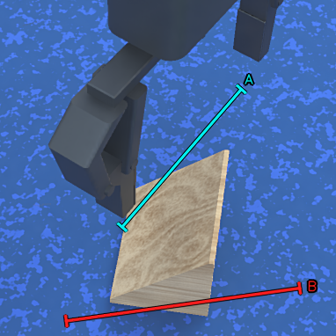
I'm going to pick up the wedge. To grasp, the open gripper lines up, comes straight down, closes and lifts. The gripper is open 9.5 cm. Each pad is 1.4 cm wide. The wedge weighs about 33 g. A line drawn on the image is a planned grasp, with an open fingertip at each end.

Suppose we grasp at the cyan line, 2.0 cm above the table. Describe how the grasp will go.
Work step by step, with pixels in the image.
Open fingertips: (122, 227) and (241, 89)
Way in: clear.
The fingers overlap it by 0.6 cm from their tips.
They only catch its edge, so the first finger pushes it aside.
Answer: A finger catches its edge, and pushes it aside.
